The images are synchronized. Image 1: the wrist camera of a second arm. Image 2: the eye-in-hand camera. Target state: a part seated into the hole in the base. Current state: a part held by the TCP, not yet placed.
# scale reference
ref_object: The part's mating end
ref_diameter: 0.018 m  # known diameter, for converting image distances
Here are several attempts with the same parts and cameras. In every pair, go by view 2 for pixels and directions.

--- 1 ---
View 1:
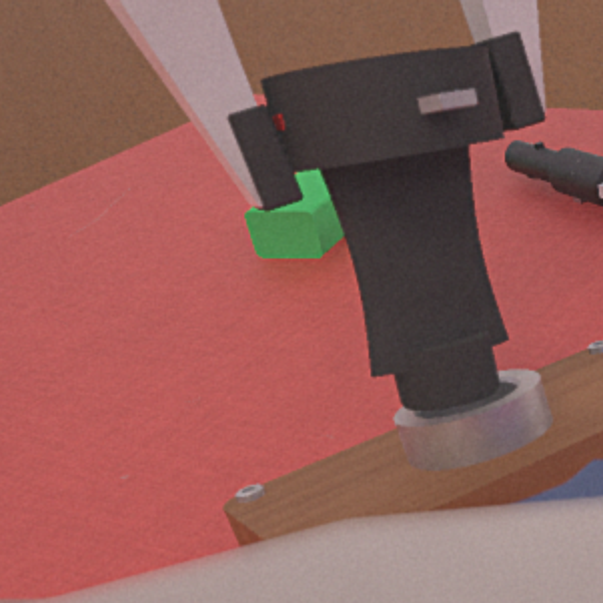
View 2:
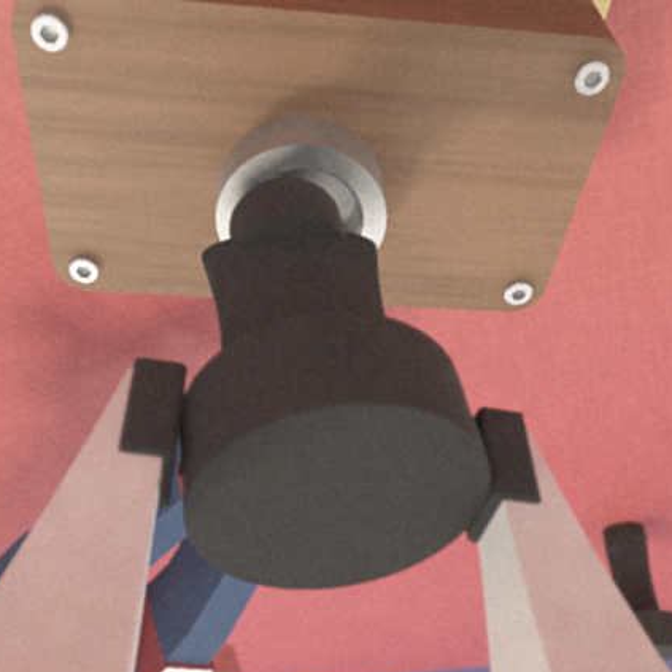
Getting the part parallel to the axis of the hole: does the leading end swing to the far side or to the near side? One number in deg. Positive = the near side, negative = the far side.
-1

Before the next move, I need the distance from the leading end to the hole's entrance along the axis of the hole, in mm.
1.0 mm

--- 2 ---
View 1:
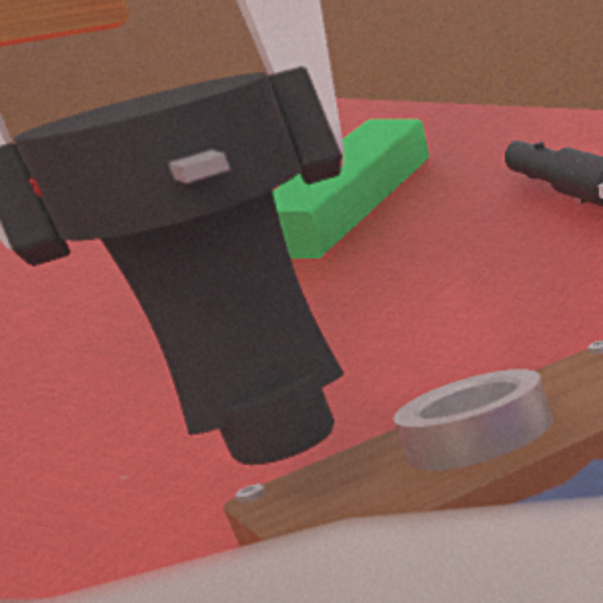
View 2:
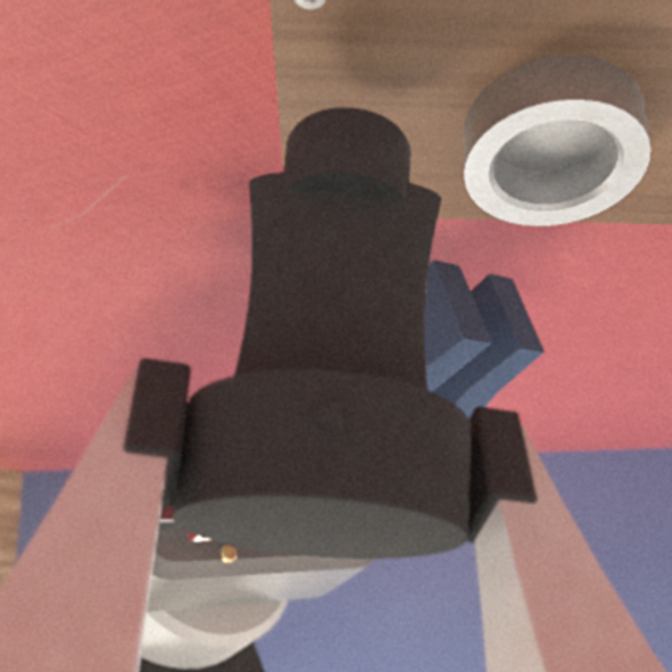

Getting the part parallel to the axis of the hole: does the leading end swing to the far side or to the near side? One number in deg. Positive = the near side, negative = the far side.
-6

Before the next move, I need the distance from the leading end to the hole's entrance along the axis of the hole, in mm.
3.3 mm

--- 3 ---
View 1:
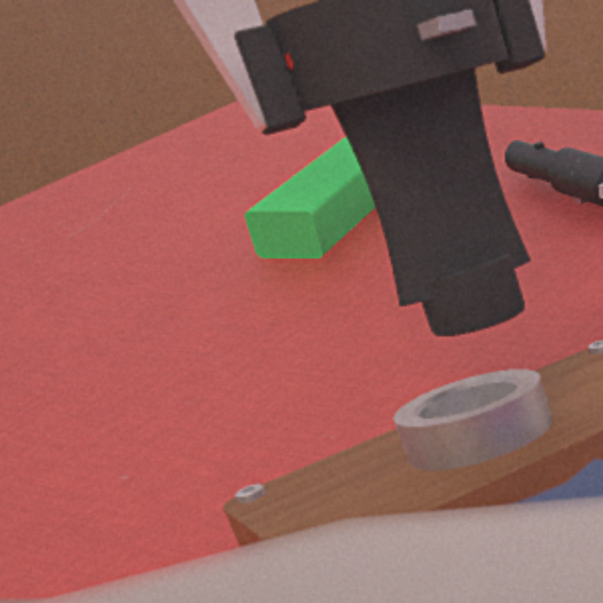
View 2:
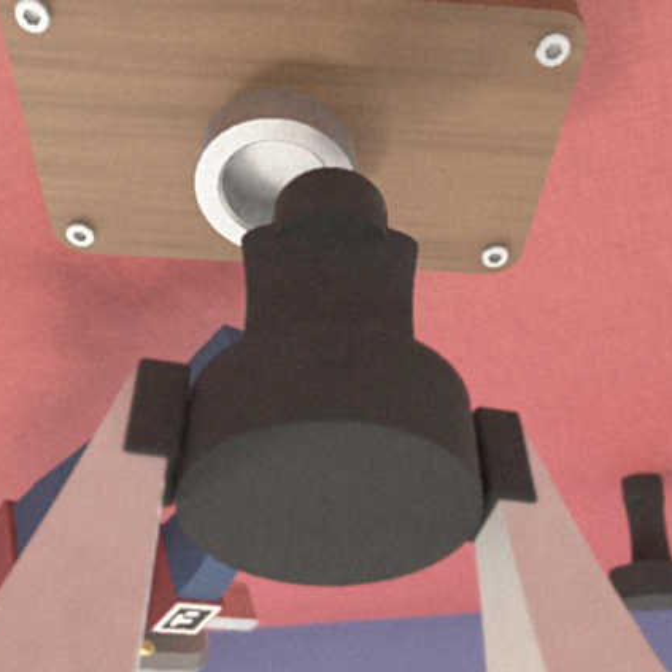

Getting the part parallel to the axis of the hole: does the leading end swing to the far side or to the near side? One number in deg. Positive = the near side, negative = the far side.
0

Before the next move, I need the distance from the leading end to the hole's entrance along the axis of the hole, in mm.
11.0 mm
